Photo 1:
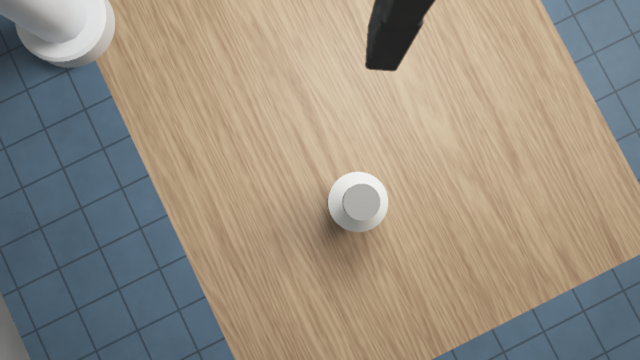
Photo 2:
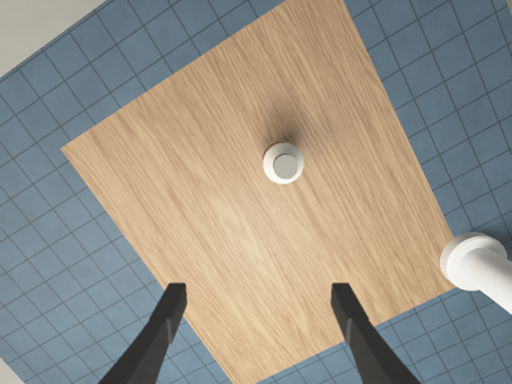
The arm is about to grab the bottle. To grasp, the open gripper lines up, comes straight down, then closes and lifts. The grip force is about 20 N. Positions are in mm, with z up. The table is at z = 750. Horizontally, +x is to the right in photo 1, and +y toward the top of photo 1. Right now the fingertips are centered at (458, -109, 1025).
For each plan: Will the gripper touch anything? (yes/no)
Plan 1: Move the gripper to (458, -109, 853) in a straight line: no
